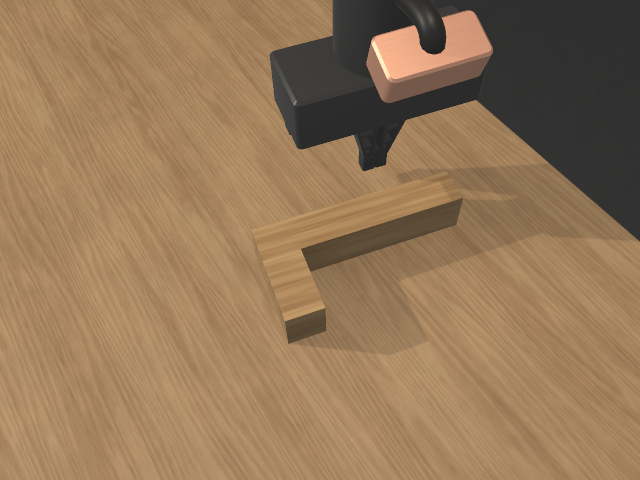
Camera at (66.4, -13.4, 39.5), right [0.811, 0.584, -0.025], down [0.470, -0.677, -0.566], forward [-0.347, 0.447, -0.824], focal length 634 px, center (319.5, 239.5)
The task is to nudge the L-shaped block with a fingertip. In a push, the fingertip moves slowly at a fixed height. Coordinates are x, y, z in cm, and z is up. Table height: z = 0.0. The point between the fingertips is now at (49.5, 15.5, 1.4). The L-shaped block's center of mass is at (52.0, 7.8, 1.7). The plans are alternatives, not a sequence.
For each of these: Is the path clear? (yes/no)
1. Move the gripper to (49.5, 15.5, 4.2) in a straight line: yes
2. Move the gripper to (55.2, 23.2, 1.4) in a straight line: yes
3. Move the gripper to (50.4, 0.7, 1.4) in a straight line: no
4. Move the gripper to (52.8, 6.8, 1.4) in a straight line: no
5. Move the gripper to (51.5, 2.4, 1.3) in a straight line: no
